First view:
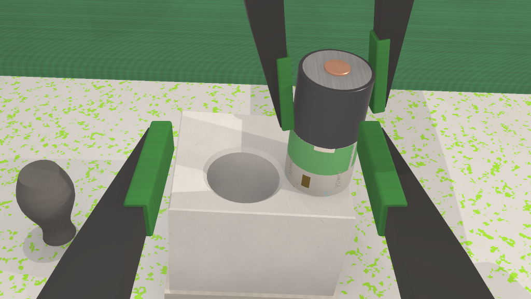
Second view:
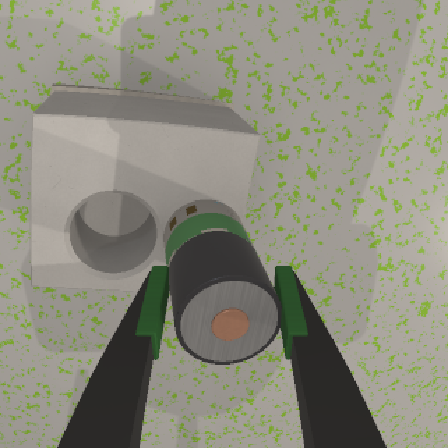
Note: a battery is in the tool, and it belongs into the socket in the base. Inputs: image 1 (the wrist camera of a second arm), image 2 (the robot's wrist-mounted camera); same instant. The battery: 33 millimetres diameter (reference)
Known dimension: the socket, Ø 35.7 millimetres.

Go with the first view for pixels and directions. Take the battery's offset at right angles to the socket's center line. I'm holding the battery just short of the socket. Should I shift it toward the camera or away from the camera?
I should shift it toward the camera.

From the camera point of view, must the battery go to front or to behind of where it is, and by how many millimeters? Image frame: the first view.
To front, 8.4 mm

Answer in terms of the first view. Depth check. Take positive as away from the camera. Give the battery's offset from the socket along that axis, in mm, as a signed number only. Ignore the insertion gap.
+8.4

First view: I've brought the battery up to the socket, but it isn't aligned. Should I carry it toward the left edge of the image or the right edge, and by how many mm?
The left edge, 35.7 mm

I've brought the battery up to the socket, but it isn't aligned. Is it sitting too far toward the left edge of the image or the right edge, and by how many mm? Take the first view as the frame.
The right edge, 35.7 mm
